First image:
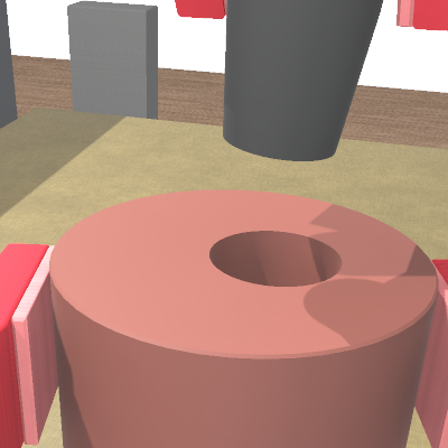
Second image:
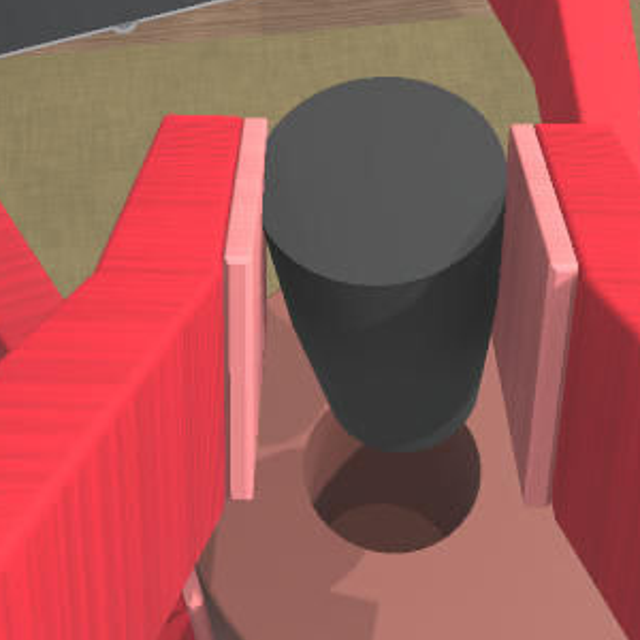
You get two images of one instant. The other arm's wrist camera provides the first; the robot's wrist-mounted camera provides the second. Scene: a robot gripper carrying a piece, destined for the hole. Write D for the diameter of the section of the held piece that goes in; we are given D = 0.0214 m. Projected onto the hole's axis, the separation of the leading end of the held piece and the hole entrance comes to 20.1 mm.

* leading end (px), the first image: (279, 141)
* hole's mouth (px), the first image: (275, 256)
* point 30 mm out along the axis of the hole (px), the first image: (290, 73)
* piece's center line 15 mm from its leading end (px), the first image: (296, 40)
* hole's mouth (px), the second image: (391, 466)
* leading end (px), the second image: (402, 380)
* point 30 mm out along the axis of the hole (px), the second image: (401, 353)
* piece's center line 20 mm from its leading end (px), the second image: (392, 291)
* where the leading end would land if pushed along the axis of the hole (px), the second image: (395, 452)
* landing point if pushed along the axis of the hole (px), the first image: (269, 260)

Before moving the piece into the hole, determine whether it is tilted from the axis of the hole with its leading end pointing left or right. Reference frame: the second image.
right

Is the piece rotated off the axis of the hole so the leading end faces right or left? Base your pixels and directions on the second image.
right

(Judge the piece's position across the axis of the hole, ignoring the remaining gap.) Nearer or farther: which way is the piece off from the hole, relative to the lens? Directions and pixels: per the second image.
Farther

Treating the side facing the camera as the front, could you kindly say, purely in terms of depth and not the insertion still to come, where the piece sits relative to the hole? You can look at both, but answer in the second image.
Behind it
